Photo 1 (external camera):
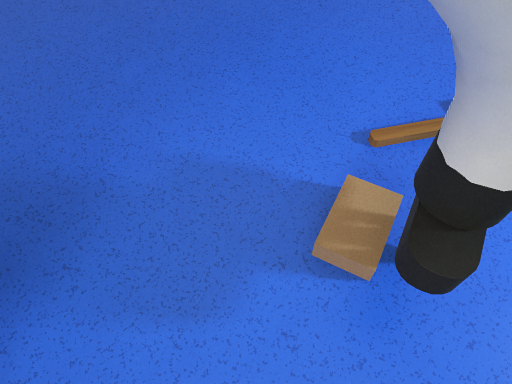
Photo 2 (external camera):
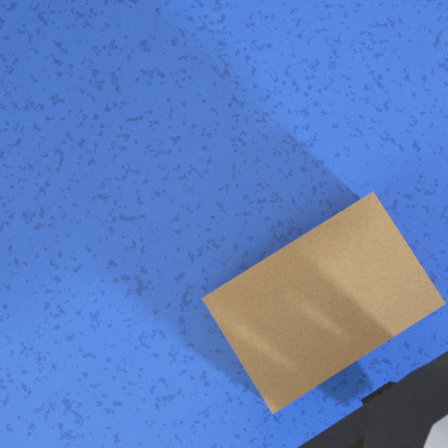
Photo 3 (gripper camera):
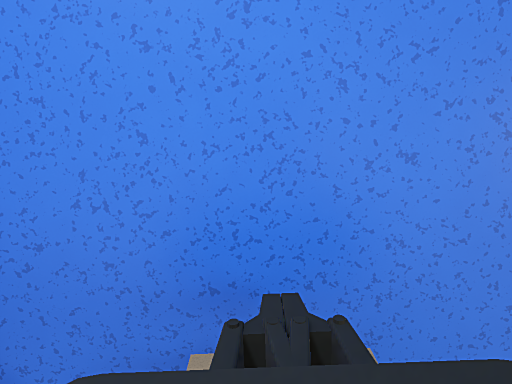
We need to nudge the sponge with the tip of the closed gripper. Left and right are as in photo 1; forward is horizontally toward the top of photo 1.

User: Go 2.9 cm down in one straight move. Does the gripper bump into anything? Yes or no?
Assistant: Yes
